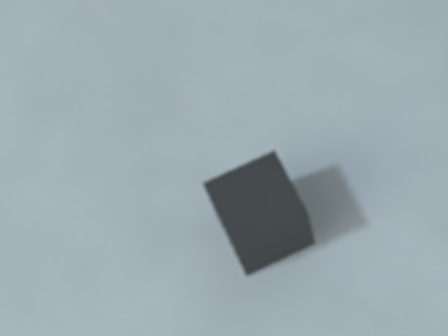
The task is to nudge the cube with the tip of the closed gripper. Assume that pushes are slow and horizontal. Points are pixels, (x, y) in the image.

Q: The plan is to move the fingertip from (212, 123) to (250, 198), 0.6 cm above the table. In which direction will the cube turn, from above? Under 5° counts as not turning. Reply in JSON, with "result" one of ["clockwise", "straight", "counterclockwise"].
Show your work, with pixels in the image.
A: In the image, it goes mostly down.
The center of mass is at (260, 214). Projected to the push's height, it's at (262, 220).
The push's line passes through the center of mass.
Pushing down, through the center of mass, slides it with almost no turn.
Answer: {"result": "straight"}
